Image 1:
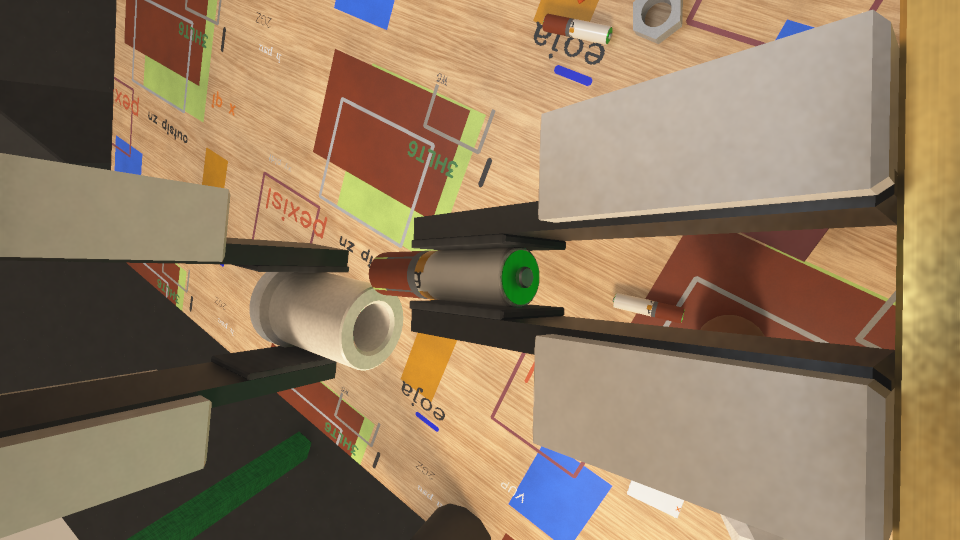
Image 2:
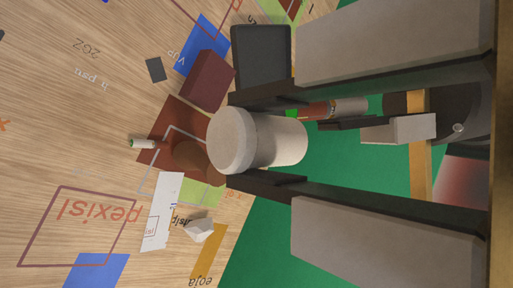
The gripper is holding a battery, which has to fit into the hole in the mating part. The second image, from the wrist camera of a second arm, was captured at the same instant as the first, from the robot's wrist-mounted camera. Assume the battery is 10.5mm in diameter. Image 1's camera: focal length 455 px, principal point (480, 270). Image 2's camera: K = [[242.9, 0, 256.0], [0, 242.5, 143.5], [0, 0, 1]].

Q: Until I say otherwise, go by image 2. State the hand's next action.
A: Tilt the battery's tail end 9° down in the image and 14° farther from the camera, pivoting on its tip. Move the battery 0.0137 m down in the image and 0.0019 m closer to the camera. Then push it straight in.
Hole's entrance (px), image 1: (374, 328)
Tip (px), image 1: (387, 273)
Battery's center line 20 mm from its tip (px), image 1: (437, 275)
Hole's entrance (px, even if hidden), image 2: (289, 141)
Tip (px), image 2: (291, 110)
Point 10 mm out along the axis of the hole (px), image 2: (303, 141)
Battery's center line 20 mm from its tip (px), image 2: (325, 108)
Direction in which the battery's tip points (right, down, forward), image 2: [-0.89, 0.12, -0.43]
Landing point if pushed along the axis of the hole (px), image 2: (288, 110)
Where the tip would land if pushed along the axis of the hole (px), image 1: (382, 272)
